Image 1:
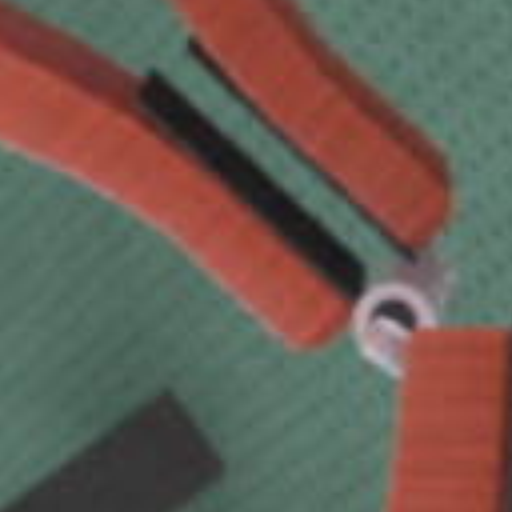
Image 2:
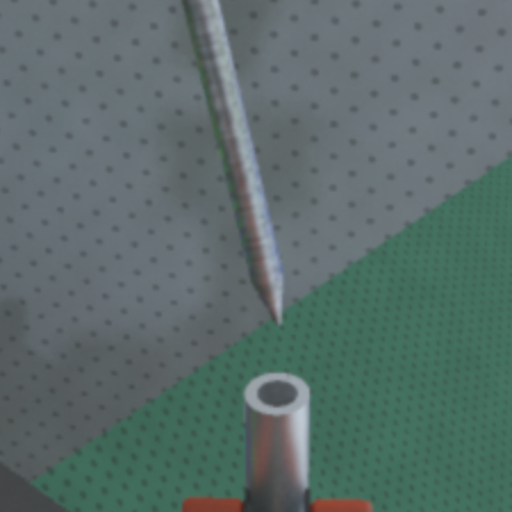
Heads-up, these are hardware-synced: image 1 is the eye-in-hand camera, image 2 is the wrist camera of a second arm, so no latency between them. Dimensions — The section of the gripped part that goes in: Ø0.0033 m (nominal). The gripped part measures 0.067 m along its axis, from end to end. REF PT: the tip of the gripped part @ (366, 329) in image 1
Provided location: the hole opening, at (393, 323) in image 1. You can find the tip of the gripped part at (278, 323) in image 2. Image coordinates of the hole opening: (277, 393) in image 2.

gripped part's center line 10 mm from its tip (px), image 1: (396, 350)
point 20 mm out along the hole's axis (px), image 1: (372, 365)
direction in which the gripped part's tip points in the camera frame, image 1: [-0.31, 0.01, 0.95]
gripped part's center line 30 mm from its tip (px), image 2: (205, 25)
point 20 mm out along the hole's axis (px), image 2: (276, 229)
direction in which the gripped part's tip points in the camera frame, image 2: [0.21, 0.92, 0.33]
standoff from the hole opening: 10.2 mm
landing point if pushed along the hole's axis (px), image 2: (278, 404)
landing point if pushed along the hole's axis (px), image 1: (377, 309)
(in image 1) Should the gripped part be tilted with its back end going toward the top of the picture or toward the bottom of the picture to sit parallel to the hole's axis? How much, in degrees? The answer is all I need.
0°
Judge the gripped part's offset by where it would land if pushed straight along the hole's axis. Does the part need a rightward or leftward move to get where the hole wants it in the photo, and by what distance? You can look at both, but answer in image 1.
Rightward, 1.4 mm
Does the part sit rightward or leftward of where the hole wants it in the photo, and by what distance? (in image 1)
Leftward, 1.4 mm
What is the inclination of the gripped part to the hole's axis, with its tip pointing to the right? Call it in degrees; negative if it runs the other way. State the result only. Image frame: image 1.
-18
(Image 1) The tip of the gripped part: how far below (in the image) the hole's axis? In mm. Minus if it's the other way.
-1.1
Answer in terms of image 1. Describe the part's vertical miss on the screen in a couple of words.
Too far up
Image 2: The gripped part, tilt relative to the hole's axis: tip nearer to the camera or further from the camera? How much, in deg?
nearer, 14°
